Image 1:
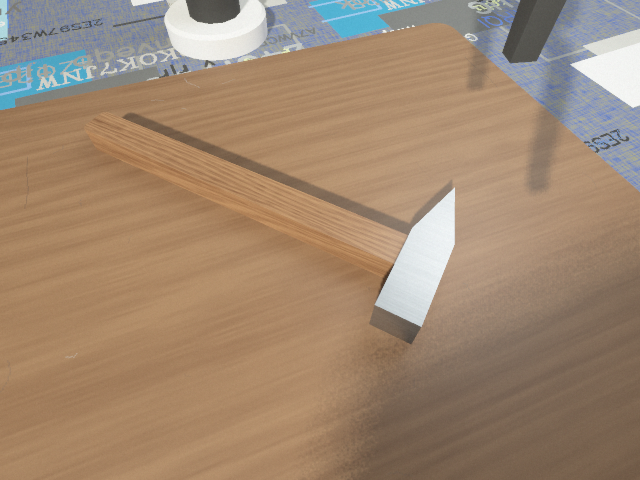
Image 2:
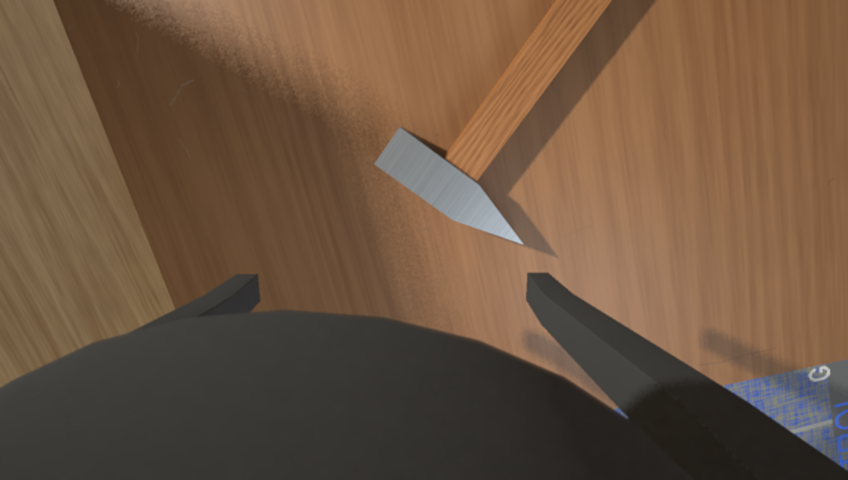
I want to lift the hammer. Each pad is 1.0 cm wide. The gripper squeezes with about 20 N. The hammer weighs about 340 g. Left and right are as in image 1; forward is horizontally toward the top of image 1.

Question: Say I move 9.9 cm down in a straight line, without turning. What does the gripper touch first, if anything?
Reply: The hammer
